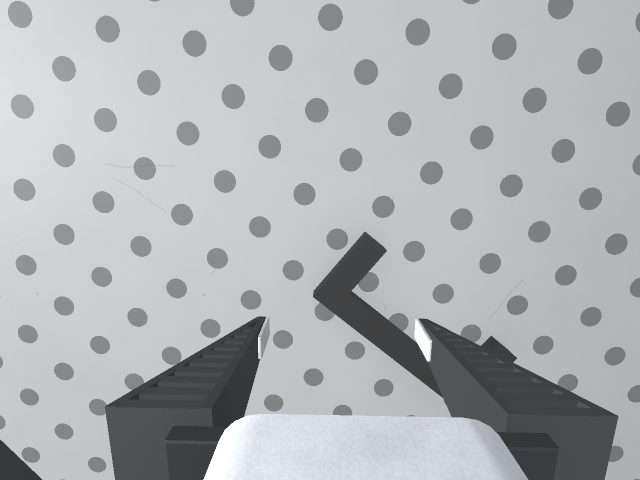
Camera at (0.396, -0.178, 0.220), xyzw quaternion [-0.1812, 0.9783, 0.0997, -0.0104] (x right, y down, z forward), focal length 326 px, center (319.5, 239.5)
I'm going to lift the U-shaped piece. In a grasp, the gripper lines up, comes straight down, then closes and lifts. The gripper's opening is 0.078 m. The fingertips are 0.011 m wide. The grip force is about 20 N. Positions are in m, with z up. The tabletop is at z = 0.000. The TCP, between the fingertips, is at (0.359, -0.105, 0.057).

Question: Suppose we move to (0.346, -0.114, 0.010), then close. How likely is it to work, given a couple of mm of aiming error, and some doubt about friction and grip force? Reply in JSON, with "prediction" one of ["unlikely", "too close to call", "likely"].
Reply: {"prediction": "too close to call"}
